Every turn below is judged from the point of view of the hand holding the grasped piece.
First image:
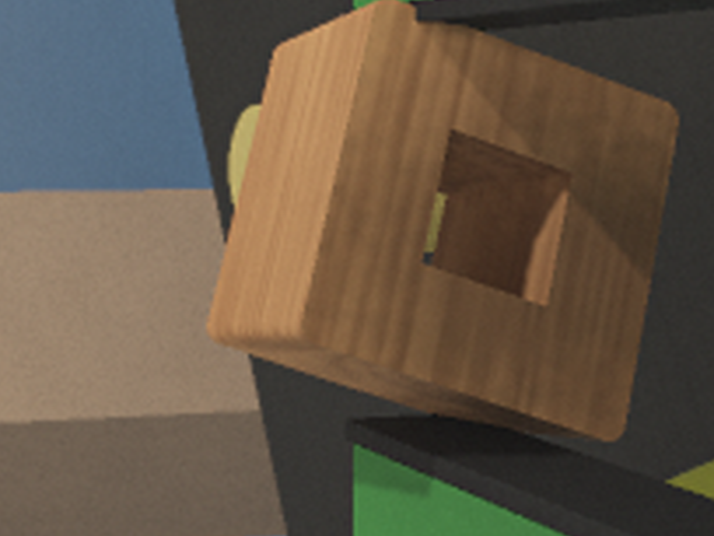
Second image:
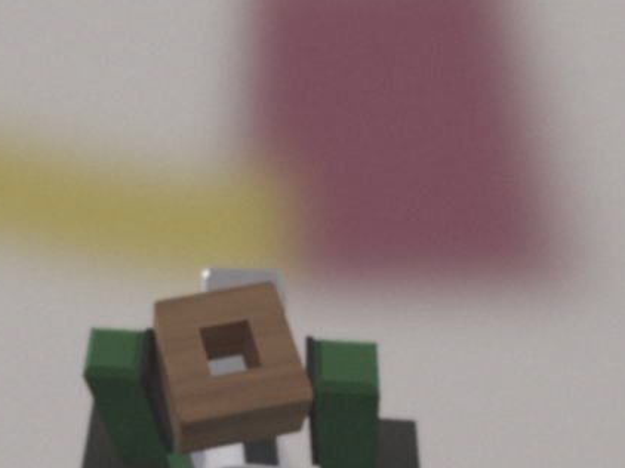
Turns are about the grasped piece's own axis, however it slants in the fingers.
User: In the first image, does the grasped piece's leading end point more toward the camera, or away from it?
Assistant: Away
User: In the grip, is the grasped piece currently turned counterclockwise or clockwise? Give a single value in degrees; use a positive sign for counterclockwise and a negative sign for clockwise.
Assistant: -19
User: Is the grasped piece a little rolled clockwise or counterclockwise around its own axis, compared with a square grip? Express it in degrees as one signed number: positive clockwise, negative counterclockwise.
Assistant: 19
